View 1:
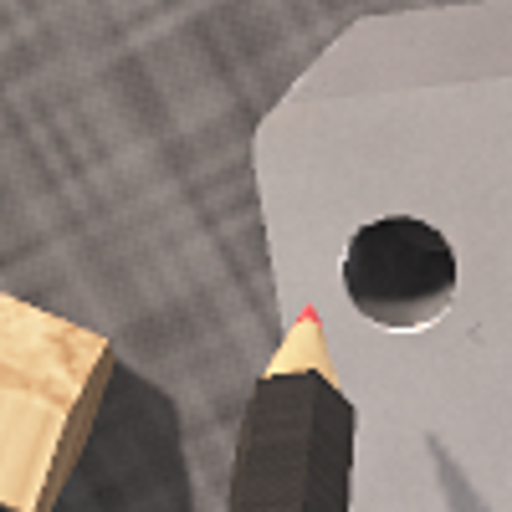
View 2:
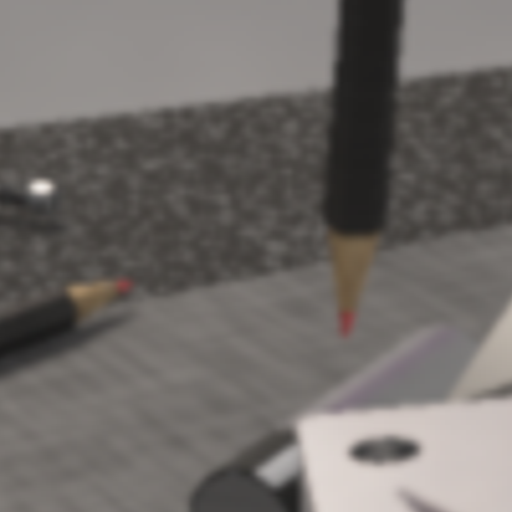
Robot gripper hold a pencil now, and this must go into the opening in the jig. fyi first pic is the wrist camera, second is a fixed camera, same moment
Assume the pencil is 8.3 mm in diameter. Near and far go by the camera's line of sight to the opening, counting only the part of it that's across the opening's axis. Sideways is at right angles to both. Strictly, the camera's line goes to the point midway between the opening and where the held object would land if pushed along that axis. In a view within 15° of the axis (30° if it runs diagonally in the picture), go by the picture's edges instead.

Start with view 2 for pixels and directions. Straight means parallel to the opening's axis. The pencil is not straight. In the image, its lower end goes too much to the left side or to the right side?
left
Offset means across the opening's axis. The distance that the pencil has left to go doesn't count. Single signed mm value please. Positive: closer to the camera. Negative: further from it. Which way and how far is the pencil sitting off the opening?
-1.8
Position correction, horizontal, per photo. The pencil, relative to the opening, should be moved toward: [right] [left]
Right
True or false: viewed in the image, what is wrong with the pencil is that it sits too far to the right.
False
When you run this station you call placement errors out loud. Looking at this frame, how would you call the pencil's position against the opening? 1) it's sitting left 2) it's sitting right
1
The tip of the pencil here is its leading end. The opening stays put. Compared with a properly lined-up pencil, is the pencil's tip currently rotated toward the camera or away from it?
The tip is rotated 10.2° away from the camera.
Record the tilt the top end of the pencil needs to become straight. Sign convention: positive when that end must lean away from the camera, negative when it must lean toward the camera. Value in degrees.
10.2°
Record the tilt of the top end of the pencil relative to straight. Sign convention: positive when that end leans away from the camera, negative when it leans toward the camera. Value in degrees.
-10.2°
